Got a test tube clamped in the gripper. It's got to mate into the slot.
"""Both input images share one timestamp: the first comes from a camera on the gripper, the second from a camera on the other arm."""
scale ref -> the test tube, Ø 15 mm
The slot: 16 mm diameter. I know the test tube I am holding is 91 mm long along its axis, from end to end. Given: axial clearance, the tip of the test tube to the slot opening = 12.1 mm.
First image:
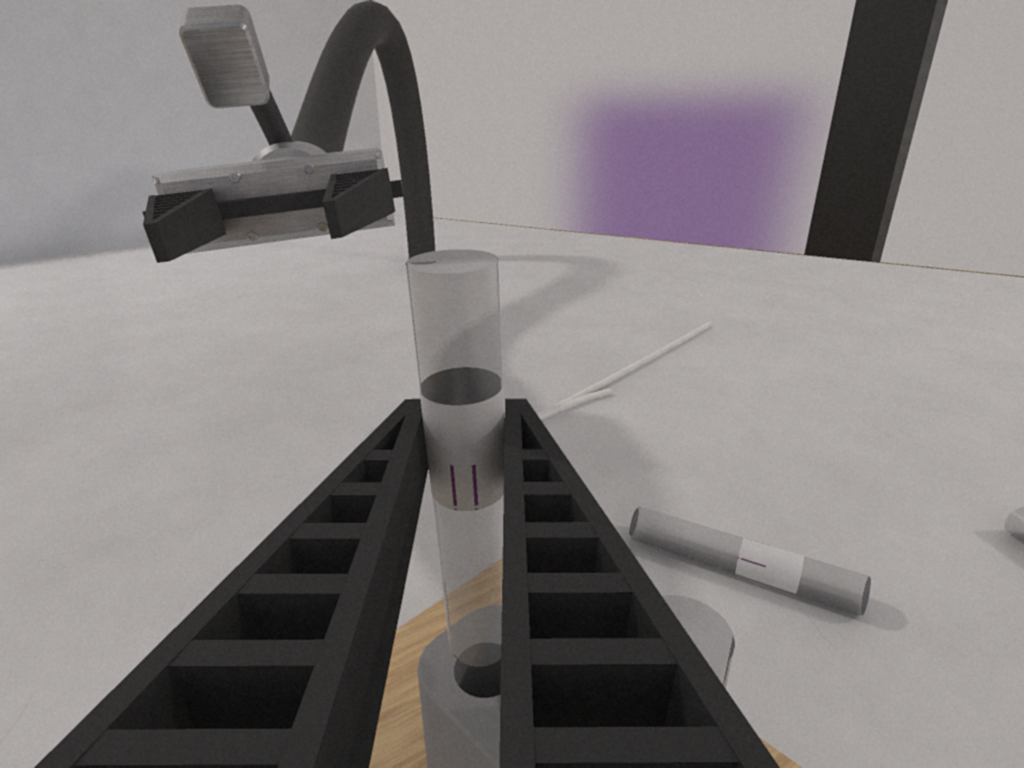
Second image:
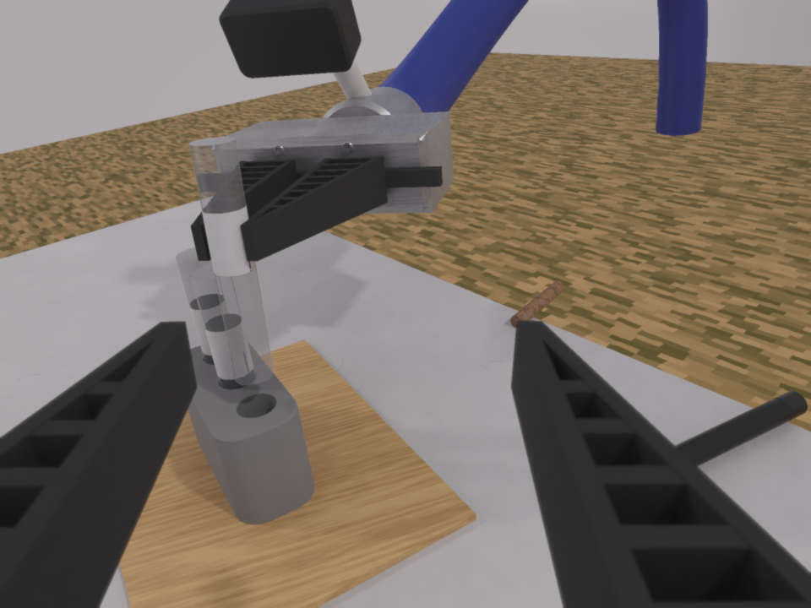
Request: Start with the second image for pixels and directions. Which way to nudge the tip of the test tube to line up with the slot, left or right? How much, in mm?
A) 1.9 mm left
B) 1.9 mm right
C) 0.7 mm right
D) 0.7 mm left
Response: A
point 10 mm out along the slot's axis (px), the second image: x=251, y=384
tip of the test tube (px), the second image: x=254, y=377
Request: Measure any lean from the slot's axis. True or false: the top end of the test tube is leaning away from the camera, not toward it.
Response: True
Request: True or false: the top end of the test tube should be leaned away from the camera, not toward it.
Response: False
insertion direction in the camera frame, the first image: [0.01, 0.92, 0.40]
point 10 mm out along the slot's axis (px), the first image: x=484, y=639
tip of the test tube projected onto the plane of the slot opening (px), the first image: x=482, y=676
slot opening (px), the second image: x=256, y=405
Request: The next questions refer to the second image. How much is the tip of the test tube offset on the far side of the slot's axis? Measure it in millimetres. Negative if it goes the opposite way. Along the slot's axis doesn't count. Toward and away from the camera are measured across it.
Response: 1.4
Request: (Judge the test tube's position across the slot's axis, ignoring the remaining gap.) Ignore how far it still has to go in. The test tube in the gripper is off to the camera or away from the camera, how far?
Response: Away from the camera, 1.4 mm.
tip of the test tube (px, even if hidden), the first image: x=480, y=640
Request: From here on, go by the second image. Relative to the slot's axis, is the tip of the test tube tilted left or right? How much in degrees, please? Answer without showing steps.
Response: left, 2.9°
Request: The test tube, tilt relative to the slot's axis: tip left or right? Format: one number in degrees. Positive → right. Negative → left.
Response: -2.9
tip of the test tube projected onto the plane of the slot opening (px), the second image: x=260, y=402
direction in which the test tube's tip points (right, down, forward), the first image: [0.02, 0.89, 0.46]
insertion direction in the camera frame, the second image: [0.09, 0.88, 0.46]
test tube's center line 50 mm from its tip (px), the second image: x=233, y=256
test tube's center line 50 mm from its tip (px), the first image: x=467, y=467
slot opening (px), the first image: x=485, y=668
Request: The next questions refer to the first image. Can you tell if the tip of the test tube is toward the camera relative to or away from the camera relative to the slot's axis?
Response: toward
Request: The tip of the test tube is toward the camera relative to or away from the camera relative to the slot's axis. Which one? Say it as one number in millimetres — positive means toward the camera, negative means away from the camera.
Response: 2.1
